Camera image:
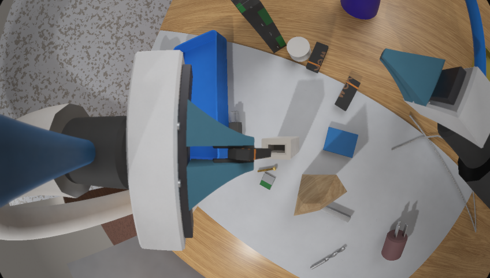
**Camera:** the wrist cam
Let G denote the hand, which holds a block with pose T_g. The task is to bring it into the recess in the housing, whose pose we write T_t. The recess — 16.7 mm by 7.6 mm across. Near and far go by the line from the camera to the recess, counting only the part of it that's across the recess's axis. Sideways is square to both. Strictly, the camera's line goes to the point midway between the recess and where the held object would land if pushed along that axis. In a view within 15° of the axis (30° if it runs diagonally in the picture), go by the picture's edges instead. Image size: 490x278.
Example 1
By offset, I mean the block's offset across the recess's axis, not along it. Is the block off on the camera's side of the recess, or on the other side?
the other side

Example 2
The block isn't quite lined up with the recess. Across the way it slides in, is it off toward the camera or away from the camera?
away

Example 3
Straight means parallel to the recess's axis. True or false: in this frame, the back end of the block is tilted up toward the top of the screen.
True

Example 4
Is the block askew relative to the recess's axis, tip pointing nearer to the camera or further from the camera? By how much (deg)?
1 deg nearer

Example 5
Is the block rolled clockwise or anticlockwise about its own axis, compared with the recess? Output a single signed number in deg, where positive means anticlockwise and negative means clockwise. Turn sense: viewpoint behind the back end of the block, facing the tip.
-1

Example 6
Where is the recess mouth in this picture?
[275, 148]

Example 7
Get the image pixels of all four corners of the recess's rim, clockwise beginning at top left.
[267, 144], [284, 144], [284, 153], [267, 152]

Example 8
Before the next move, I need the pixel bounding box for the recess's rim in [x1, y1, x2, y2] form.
[267, 144, 284, 153]

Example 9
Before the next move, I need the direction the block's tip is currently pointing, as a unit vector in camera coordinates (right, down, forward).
[0.48, 0.03, 0.87]

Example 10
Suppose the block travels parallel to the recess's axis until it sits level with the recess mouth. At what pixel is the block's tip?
[271, 149]
